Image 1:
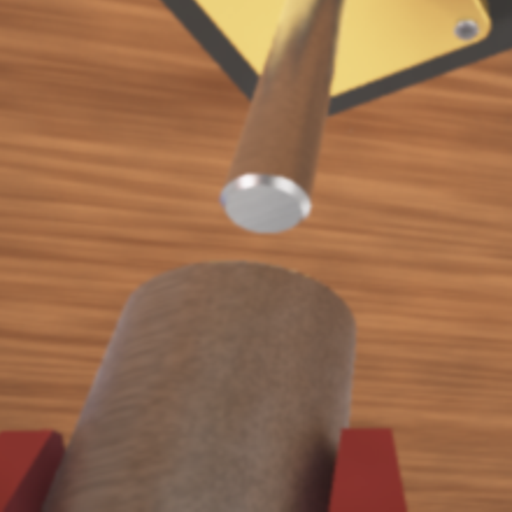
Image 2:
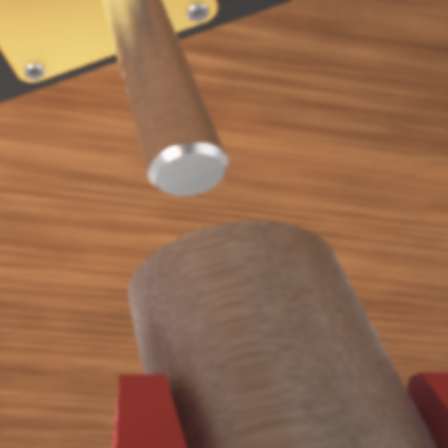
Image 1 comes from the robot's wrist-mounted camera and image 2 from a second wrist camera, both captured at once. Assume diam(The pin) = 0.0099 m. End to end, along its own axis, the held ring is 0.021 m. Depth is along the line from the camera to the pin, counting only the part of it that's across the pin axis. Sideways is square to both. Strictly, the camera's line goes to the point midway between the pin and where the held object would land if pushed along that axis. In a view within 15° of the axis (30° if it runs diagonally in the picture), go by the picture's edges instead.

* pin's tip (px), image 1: x=263, y=209
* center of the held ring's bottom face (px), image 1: x=243, y=325
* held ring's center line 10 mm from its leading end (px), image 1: x=212, y=455
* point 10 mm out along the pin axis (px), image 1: x=240, y=300
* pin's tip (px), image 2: x=190, y=174
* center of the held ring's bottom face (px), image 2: x=229, y=279
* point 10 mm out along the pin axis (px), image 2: x=217, y=257
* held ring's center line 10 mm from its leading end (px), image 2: x=270, y=396
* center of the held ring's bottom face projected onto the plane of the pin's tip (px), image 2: x=194, y=177
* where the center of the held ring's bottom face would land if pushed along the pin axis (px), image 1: x=270, y=212
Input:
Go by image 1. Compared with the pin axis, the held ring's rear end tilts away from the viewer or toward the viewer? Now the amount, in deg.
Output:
toward, 0.4°
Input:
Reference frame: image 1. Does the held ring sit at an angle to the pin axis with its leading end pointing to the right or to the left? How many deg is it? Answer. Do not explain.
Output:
left, 0.3°
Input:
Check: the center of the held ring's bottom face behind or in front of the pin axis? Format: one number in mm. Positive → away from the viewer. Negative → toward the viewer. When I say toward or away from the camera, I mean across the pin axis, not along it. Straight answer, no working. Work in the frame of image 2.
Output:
0.7
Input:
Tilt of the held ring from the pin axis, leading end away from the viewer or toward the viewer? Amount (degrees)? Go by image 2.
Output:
away, 0.1°
